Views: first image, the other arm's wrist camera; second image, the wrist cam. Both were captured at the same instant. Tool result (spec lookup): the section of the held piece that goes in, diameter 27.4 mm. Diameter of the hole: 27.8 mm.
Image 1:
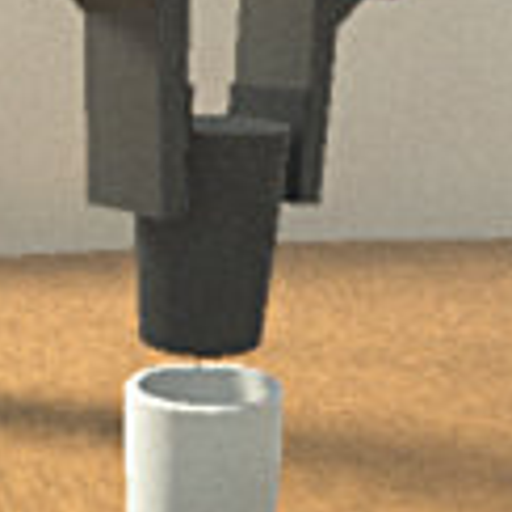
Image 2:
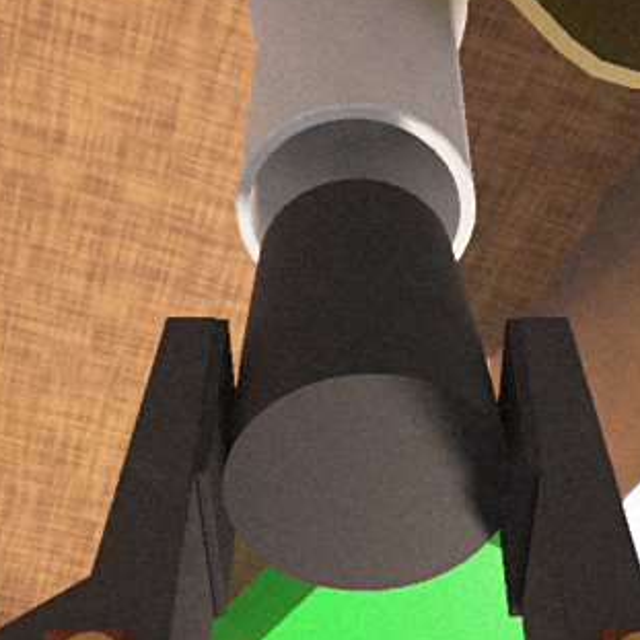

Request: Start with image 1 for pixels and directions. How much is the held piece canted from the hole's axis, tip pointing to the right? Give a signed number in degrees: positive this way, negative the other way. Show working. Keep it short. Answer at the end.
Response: Tip at (200, 337)
30 mm back along its center line: (208, 186)
If it were straight, that would be at (204, 184)
The difference has a component of 4.2 px to the right
At about 5.27 px/mm, that's 4.2 / 5.27 = 0.8 mm
Its tail end leans asin(0.8 / 30) = 2° that way, so its tip points to the left
So: -2
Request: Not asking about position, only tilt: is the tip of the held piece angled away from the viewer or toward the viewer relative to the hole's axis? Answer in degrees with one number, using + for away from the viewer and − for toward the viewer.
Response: 5
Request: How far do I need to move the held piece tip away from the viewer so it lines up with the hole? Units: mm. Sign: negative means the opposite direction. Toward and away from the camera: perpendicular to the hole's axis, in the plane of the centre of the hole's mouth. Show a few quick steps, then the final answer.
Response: Image 1: tip at (200, 337), hole at (205, 384)
Image 2: tip at (356, 267), hole at (355, 214)
Let g be the gap along the axis, d the offset away from image 1's camera, and s the offset to the right in image 1
s ≈ -1.3 mm
In image 1 it looks 9.3 mm out along the axis: 0.96 g + 0.29 d = 9.3
In image 2 it looks 0.2 mm across the axis (right is positive): -0.68 d - 0.74 s = 0.2
Solving: g = 9.3 mm, d = 1.1 mm
So: -1.1
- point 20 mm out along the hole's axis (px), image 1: (208, 285)
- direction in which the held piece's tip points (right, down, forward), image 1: [-0.06, 0.90, 0.43]
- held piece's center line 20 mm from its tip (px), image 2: (361, 360)
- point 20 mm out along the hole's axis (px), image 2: (353, 309)
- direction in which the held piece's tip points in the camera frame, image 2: [-0.04, -0.65, 0.76]
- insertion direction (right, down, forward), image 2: [0.00, -0.71, 0.71]
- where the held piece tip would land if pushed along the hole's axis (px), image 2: (356, 225)
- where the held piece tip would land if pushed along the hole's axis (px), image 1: (199, 382)
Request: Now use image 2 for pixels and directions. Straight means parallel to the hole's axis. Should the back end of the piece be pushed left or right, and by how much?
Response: Left, 2°
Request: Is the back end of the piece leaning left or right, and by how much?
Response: Right, 2°
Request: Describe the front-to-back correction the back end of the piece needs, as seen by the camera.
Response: Leaning away from the camera
